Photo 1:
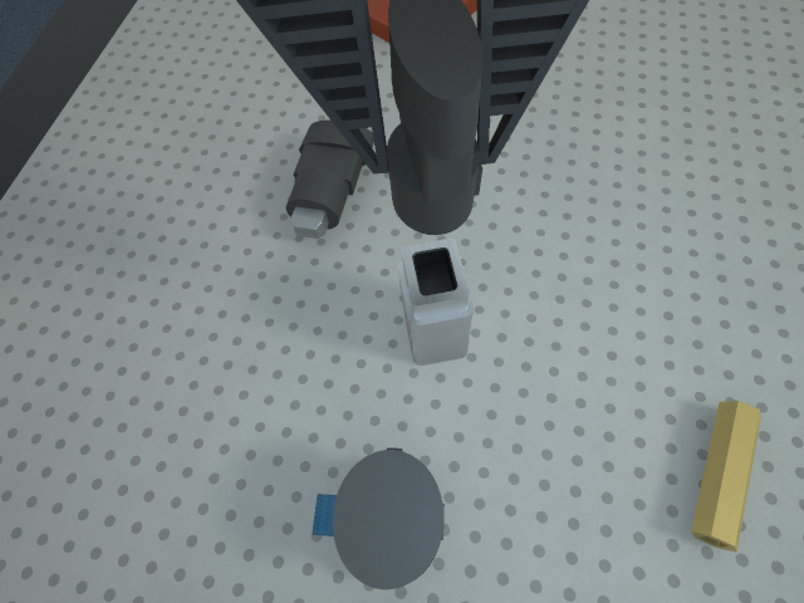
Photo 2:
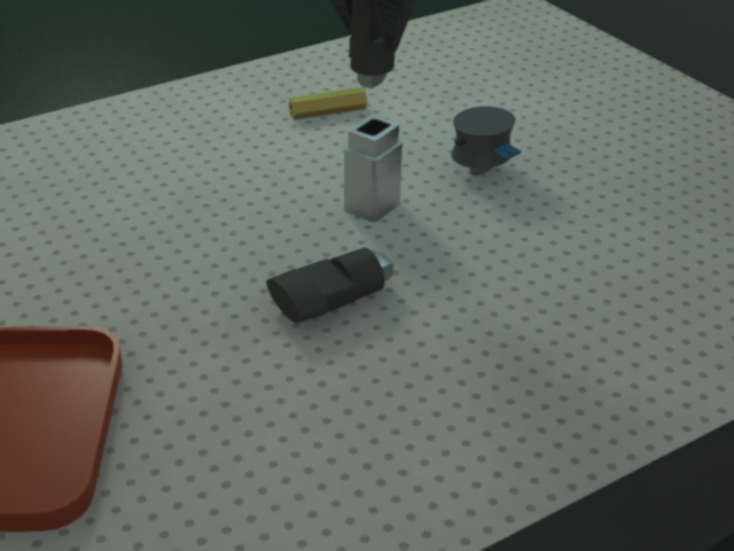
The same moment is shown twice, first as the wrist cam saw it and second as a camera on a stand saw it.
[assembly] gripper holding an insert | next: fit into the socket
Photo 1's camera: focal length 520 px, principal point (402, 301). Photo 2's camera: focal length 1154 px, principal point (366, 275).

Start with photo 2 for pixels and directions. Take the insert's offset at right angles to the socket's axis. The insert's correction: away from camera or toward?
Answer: Away from the camera.

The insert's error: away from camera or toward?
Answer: Toward the camera.

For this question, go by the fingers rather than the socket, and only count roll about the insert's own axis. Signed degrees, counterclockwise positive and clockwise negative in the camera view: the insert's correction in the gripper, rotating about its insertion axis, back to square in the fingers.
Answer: -10.7°

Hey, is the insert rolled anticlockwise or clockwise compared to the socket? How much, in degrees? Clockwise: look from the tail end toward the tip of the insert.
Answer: 2.3° anticlockwise

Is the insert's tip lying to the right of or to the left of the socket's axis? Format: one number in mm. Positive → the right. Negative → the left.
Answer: -2

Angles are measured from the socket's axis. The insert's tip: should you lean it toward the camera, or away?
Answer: away

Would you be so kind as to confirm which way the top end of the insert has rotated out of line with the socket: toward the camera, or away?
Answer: Away

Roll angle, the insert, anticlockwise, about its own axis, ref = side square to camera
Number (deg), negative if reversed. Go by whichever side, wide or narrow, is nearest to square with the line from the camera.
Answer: -31.8

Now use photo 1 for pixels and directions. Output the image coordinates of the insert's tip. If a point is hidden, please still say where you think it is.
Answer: (432, 216)

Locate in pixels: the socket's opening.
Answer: (434, 270)

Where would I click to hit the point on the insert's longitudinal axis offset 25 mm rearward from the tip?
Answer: (432, 158)

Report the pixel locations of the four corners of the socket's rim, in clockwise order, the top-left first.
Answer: (413, 253), (446, 247), (457, 288), (422, 295)

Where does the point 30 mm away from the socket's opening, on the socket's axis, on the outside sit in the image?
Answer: (434, 215)

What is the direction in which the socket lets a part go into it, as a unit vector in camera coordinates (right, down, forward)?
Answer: [0.06, 0.46, 0.89]

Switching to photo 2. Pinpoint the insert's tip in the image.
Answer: (371, 84)

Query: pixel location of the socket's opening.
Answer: (373, 127)

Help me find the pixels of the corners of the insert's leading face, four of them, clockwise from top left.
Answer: (360, 85), (371, 79), (382, 82), (371, 89)

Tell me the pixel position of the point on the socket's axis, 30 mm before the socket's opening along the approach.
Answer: (374, 75)

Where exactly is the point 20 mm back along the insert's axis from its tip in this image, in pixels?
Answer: (373, 47)

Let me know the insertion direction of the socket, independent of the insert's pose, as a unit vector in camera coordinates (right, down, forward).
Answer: [-0.01, 0.81, 0.59]

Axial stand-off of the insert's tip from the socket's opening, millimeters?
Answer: 26 mm

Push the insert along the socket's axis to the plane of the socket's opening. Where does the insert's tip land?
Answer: (370, 129)

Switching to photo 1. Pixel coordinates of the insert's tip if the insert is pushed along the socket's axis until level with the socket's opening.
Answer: (432, 264)
